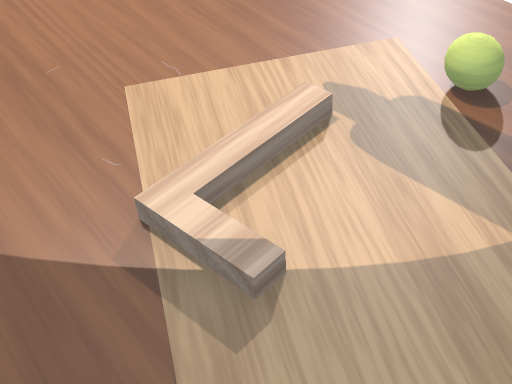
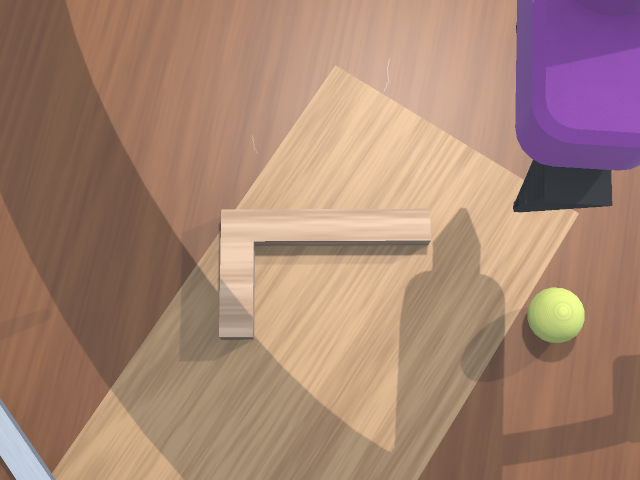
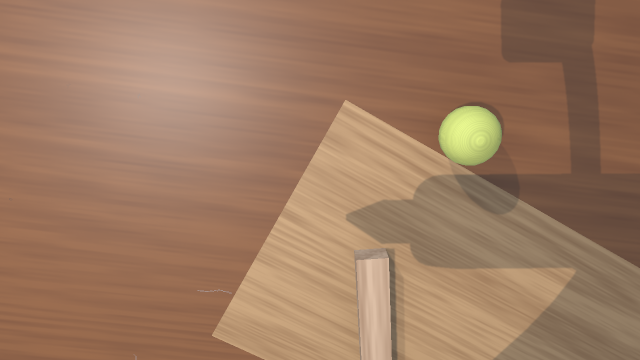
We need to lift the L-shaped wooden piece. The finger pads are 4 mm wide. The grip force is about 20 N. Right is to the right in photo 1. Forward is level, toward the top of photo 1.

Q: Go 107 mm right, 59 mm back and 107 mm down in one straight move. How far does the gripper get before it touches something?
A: All the way
